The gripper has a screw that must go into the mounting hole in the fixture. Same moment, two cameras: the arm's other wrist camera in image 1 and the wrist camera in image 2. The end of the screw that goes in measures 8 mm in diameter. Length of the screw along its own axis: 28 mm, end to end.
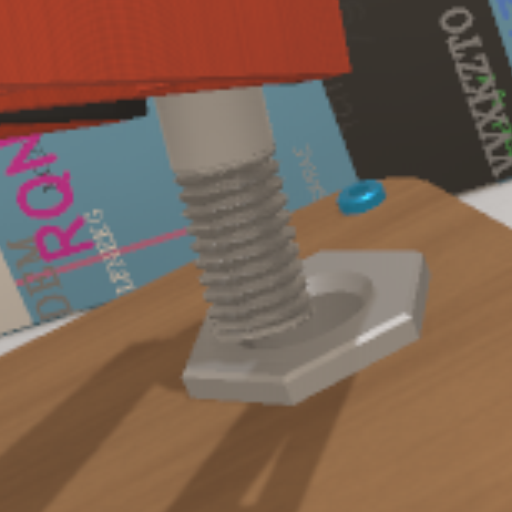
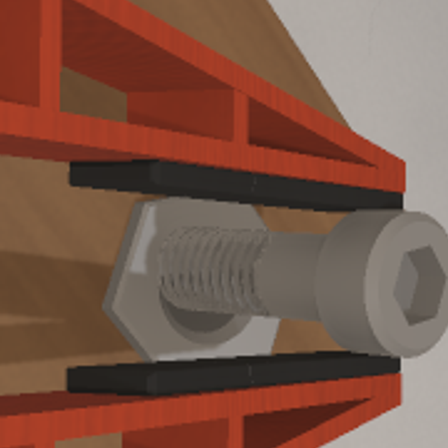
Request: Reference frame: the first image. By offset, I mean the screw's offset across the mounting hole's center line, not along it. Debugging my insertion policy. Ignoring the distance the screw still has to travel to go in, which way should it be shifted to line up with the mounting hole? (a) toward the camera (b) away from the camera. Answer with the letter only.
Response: b

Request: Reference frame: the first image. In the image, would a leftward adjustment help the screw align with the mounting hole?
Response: No

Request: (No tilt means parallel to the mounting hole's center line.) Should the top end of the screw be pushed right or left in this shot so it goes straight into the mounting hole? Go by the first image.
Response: Left.

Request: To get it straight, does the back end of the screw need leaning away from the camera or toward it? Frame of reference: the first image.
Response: Toward the camera
